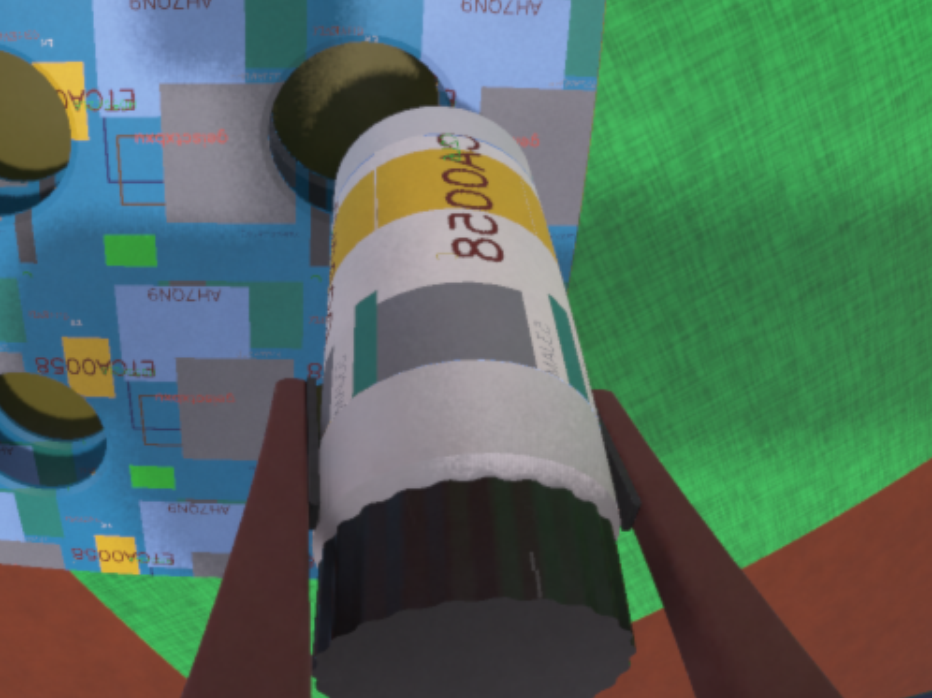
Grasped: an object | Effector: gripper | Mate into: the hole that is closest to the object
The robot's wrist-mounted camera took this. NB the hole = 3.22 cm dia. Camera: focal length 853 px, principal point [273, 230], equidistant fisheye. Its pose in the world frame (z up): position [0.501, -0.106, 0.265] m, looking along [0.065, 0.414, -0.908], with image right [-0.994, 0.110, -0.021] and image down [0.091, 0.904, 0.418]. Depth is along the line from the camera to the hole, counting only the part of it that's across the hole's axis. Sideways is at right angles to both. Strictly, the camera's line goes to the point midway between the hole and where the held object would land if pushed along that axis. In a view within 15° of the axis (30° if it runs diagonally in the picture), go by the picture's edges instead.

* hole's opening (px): [362, 135]
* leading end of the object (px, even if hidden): [433, 188]
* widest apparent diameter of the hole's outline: 188 px
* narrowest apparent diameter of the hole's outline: 177 px
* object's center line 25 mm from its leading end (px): [444, 289]
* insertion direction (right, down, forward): [0.02, -0.42, 0.91]
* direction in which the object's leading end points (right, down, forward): [0.09, -0.58, 0.81]
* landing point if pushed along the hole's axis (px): [420, 157]
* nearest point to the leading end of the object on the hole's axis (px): [369, 164]
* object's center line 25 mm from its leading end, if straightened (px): [461, 259]
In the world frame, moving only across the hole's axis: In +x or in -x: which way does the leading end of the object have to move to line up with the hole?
+x
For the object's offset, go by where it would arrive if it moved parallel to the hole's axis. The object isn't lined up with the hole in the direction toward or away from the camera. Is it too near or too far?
Too far
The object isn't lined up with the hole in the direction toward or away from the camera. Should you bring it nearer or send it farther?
Nearer
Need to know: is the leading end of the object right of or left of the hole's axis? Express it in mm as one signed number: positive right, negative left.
8.3
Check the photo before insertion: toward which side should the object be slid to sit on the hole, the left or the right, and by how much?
The left, 8.3 mm
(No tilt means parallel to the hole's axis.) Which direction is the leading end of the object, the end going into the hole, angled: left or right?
right
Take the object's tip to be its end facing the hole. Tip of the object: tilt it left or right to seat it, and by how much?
Left by 7°
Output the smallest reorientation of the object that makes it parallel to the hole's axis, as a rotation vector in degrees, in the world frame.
[10, -5, 0]
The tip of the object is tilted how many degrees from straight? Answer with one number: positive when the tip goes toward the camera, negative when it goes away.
+9°
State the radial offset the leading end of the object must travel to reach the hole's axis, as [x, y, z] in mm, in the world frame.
[9.7, -4.9, 0.0]
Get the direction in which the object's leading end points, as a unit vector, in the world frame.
[-0.09, -0.18, -0.98]
